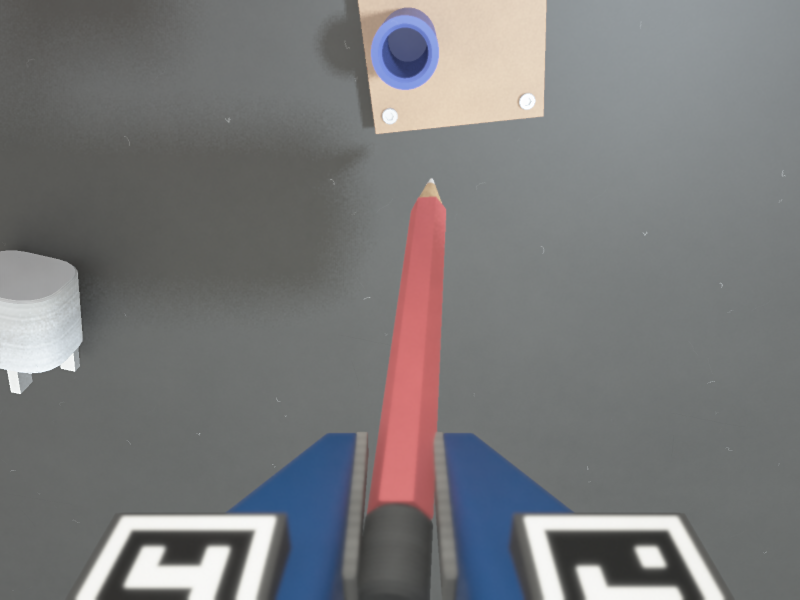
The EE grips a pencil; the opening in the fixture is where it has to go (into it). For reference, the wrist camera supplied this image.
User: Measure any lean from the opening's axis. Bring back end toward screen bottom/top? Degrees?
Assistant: Toward screen top, 7.0°
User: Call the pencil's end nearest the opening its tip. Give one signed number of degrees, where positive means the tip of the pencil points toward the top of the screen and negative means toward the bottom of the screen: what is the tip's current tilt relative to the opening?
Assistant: 7.0
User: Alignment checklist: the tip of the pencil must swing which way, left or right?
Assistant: left
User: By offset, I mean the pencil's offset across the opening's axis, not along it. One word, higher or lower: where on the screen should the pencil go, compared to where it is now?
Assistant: higher
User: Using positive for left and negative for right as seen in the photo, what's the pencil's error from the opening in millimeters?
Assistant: -7.6 mm
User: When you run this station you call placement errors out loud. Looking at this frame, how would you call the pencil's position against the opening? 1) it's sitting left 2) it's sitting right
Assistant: 2
